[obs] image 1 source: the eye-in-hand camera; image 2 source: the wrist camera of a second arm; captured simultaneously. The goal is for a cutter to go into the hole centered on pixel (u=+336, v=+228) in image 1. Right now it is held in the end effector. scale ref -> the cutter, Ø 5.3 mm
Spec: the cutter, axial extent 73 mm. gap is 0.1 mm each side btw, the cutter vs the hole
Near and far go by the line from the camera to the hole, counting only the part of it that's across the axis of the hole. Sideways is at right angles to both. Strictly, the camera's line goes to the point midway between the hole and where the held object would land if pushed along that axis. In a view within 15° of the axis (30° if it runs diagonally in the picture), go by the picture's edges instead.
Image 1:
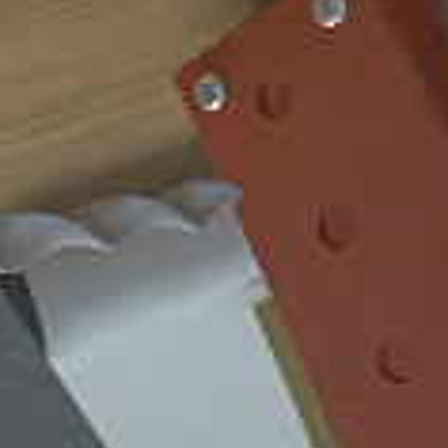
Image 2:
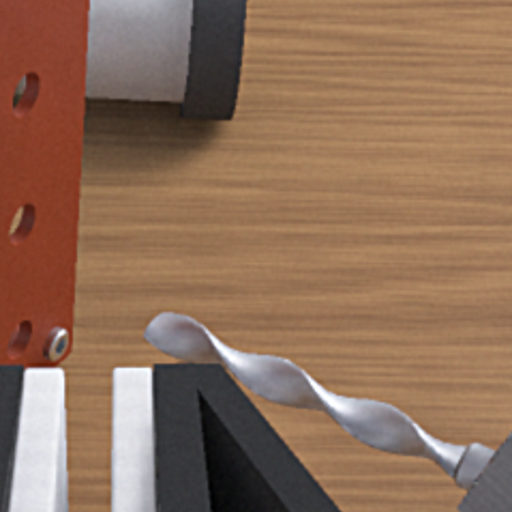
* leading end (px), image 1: (223, 200)
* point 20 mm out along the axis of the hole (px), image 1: (251, 256)
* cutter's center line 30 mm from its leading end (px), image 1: (27, 240)
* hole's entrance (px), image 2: (22, 223)
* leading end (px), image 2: (154, 325)
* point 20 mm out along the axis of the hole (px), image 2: (159, 282)
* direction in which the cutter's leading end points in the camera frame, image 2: [-0.81, -0.37, 0.46]
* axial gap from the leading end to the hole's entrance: 19.5 mm
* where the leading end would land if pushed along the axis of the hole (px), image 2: (24, 267)
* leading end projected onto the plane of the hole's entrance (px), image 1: (309, 180)

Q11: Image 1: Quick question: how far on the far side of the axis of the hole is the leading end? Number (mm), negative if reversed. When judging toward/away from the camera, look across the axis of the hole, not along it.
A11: 2.0

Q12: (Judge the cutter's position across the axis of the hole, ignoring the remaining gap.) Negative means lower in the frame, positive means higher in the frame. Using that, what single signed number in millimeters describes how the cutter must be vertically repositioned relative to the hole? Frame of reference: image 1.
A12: -6.8 mm

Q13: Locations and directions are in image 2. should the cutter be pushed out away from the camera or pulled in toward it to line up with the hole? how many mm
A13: pulled in toward the camera, 5.1 mm

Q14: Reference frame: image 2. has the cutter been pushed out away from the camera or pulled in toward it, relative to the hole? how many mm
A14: pushed out away from the camera, 5.1 mm
